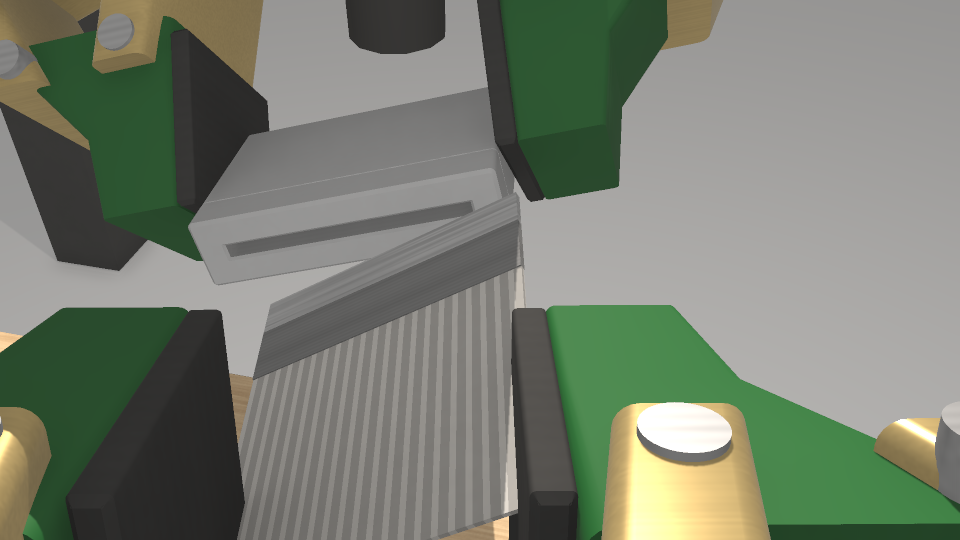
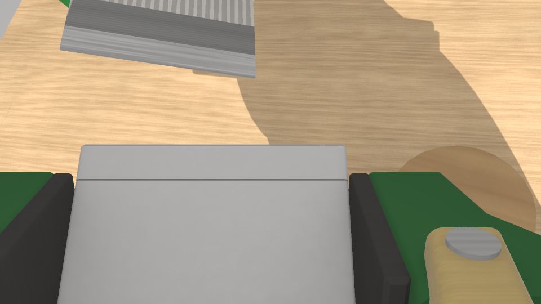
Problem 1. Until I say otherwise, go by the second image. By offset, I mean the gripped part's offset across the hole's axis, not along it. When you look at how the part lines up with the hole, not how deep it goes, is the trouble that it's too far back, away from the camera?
No
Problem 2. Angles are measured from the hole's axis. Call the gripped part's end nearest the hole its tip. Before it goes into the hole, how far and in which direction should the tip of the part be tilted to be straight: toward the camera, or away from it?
9° away from the camera
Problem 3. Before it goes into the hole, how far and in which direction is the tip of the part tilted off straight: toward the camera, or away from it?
9° toward the camera
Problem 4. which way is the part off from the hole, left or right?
left
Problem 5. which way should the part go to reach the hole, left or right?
right
